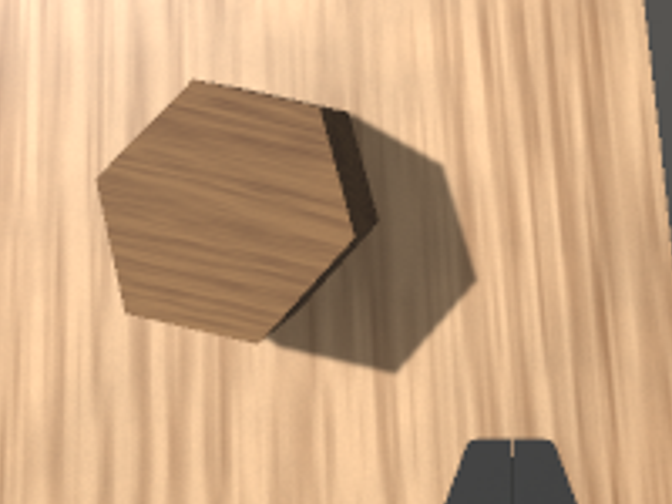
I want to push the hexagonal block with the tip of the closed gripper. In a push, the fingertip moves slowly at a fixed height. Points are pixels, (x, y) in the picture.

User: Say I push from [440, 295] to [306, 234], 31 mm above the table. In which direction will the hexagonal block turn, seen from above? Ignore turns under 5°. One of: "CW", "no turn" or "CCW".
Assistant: no turn
